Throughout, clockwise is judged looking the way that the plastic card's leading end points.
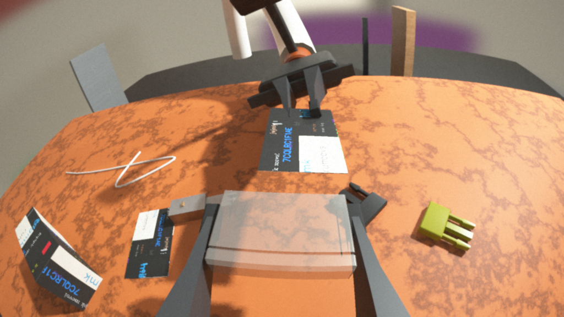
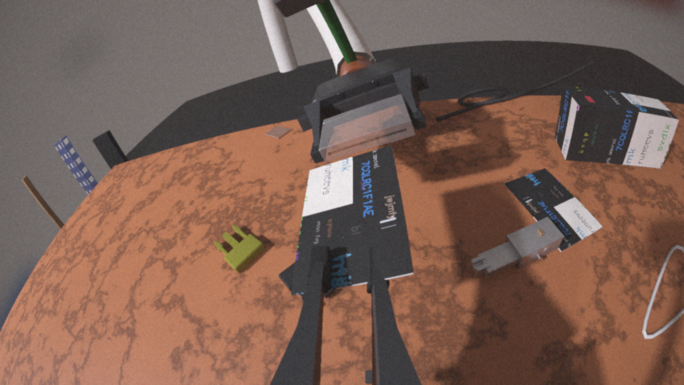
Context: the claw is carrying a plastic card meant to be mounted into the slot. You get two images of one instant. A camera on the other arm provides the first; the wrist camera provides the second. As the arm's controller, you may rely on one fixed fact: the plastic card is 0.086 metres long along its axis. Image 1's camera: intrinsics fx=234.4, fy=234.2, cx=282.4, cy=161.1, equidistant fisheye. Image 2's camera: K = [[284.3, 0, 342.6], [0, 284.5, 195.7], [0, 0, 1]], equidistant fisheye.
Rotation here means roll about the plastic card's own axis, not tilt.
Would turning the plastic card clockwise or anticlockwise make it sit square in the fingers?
clockwise

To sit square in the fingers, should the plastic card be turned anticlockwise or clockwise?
clockwise

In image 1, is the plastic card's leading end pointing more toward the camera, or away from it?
toward
